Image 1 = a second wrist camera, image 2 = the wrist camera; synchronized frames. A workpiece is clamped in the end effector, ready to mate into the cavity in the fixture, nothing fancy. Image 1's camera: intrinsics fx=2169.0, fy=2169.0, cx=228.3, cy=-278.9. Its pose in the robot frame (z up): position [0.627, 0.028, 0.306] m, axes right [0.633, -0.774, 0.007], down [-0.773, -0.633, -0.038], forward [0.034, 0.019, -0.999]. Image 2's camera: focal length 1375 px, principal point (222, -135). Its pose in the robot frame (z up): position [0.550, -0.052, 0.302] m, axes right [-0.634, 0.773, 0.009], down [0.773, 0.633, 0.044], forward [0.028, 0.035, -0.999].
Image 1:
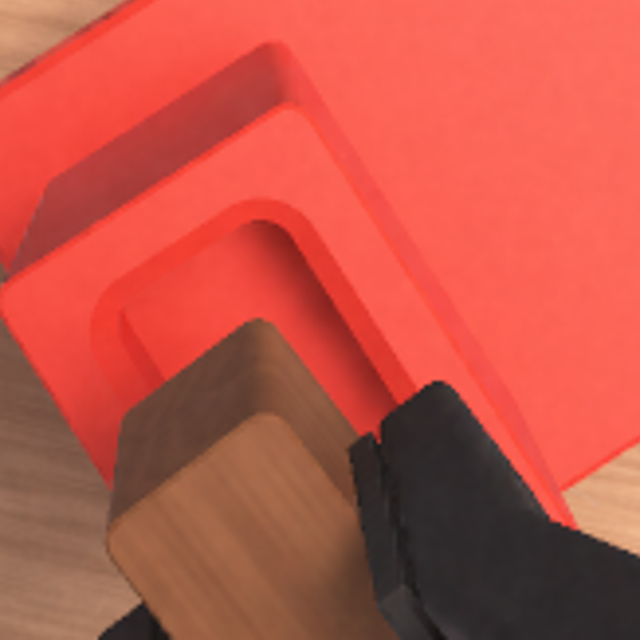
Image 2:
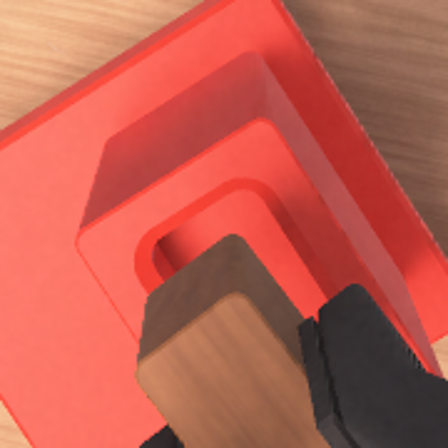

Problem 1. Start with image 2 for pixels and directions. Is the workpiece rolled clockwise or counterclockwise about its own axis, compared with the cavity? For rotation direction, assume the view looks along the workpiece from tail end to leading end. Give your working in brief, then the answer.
Across its leading end, its midline runs from (220, 407) to (317, 333)
Matched to the cavity, that would run from (217, 403) to (320, 337)
So it's rolled about 5° counterclockwise
So: Counterclockwise
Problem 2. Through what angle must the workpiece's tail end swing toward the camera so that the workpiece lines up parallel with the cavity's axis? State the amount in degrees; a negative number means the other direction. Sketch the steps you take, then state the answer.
If it were straight, the workpiece would be seen about 23° from end-on
It's seen about 20° from end-on
Its tail end leans 23 - 20 = 3° toward the camera, so its leading end points away from the camera
So: -3
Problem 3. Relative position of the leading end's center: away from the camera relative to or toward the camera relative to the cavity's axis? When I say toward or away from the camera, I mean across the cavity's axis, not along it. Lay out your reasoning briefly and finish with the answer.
Image 2: leading end at (268, 370), cavity at (266, 328)
Image 1: leading end at (314, 534), cavity at (298, 441)
Let g be the gap along the axis, d the offset away from image 2's camera, and s the offset to the right in image 2
s ≈ -0.3 mm
In image 2 it looks 4.3 mm out along the axis: 0.36 g + 0.93 d = 4.3
In image 1 it looks 6.1 mm out along the axis: 0.28 g - 0.96 d - 0.02 s = 6.1
Solving: g = 16.2 mm, d = -1.6 mm
So: Toward
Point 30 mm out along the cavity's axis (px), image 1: (317, 584)
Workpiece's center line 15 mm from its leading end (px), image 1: (326, 627)
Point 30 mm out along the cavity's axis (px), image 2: (279, 446)
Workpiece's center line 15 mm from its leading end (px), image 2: (275, 428)
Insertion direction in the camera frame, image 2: [-0.01, -0.04, 1.00]
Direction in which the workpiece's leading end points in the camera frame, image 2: [-0.01, 0.00, 1.00]
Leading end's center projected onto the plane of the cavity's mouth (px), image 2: (262, 315)
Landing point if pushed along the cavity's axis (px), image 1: (304, 462)
